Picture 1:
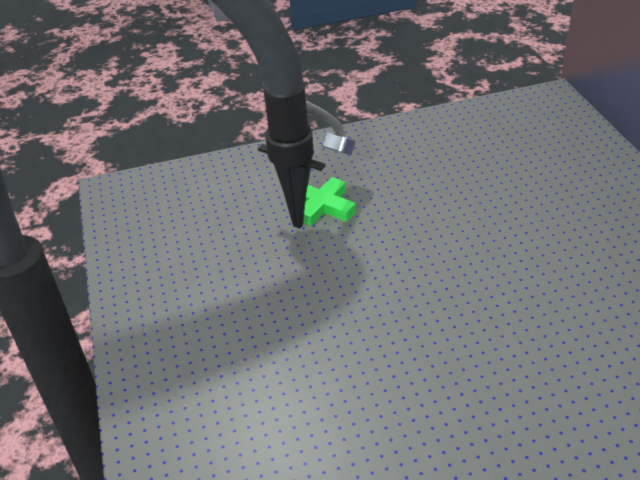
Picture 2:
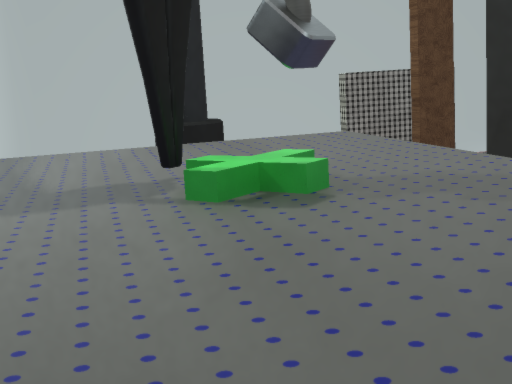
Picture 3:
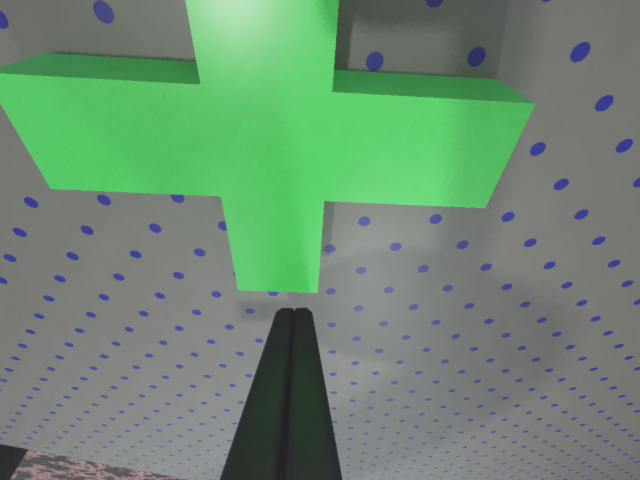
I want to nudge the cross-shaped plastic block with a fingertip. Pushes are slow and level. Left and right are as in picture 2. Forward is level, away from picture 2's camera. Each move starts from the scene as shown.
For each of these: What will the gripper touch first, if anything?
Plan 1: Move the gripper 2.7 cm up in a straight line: Nothing
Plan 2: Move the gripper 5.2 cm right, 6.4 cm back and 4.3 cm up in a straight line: Nothing
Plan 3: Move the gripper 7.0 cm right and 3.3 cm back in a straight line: The cross-shaped plastic block
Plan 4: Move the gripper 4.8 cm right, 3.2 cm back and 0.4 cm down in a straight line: The cross-shaped plastic block
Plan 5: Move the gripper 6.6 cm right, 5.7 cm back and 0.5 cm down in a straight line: The cross-shaped plastic block
